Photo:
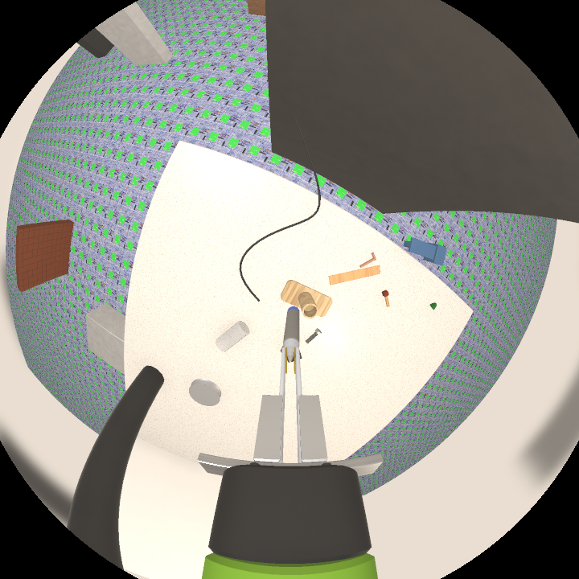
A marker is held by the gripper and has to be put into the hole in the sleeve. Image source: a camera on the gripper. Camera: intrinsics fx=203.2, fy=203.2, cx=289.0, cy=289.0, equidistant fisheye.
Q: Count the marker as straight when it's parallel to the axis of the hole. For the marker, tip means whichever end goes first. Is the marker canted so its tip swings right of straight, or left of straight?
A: Right
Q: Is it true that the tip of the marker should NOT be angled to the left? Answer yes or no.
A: no
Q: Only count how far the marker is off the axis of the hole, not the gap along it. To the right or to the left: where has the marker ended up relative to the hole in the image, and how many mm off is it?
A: To the left, 23.5 mm
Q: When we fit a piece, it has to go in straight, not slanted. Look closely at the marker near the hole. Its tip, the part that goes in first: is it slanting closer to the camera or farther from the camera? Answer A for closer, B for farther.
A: B
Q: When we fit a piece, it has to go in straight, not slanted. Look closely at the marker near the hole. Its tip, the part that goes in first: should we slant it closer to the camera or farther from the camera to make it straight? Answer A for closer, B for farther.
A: A
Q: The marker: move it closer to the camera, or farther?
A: Farther
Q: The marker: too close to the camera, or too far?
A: Too close
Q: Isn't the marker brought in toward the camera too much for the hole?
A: Yes
